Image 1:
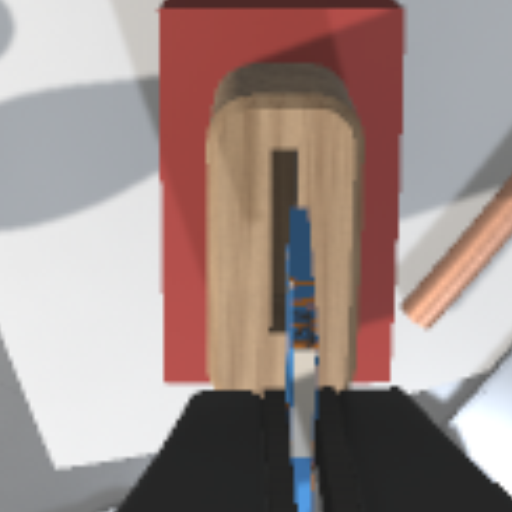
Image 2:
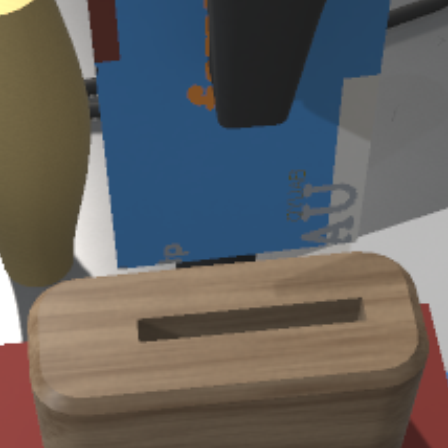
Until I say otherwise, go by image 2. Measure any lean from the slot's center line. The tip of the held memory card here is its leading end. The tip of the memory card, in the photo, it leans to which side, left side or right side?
right
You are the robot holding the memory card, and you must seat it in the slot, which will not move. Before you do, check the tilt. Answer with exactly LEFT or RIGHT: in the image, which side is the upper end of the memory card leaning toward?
LEFT
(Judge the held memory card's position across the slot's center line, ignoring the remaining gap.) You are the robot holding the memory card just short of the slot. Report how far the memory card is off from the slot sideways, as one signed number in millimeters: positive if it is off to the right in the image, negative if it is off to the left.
-2.1 mm
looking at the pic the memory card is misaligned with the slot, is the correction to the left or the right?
to the right
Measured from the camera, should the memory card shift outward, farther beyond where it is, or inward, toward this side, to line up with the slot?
Outward
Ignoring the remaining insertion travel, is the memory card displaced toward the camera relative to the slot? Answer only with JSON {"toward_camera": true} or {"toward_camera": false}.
{"toward_camera": true}
